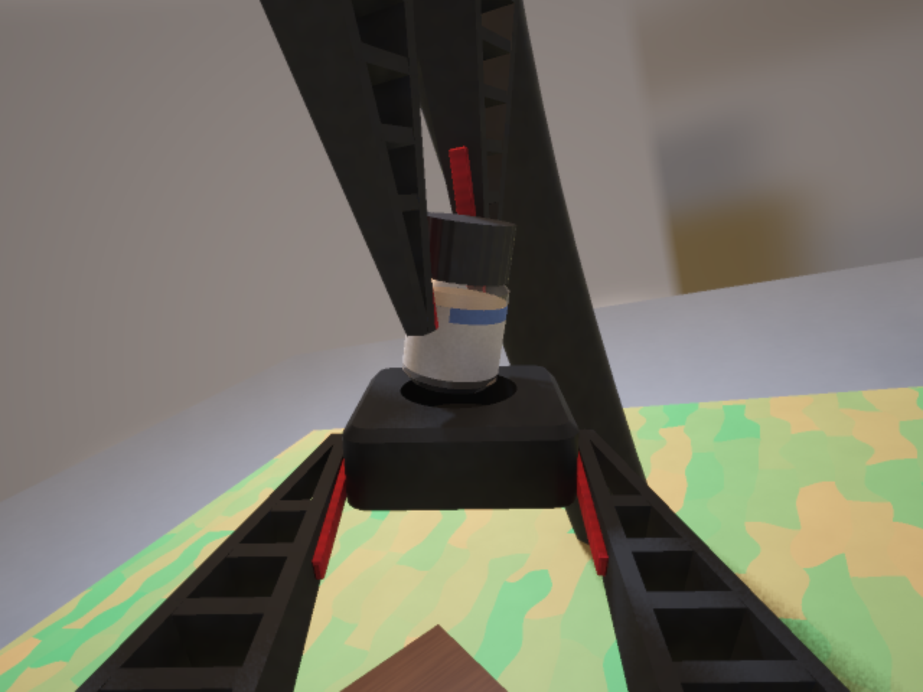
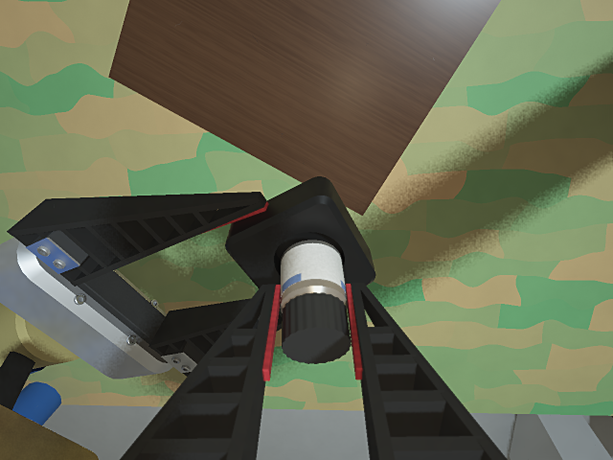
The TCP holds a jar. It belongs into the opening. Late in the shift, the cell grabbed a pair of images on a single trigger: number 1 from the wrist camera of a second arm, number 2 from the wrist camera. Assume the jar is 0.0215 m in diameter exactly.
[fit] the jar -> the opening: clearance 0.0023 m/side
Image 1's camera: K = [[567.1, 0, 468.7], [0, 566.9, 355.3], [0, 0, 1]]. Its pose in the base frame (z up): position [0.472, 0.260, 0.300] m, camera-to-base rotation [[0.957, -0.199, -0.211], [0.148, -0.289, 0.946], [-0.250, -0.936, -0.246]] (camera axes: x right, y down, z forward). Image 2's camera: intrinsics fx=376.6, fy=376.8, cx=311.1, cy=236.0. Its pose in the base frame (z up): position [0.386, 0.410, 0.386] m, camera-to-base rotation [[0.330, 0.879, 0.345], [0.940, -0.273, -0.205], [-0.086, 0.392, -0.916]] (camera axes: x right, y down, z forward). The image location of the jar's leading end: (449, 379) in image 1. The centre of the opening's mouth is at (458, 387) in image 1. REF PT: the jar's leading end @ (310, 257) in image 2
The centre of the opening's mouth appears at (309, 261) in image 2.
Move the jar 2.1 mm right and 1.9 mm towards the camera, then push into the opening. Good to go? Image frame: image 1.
Not yet. Swing the jar's tail end 8° left and 3° away from the camera, pivoting on its leading end. Then make that move, and guide it straight in.

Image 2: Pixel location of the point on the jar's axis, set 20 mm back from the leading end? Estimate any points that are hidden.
(313, 302)

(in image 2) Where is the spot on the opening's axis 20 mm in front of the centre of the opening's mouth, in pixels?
(310, 300)

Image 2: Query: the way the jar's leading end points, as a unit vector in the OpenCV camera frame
[-0.05, -0.69, 0.73]

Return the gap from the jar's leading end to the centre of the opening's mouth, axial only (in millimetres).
1.4

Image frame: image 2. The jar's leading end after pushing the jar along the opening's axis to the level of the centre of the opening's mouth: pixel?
(310, 255)

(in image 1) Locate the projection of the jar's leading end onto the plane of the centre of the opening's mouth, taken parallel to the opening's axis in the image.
(449, 385)

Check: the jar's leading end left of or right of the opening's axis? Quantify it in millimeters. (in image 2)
0.6 mm right
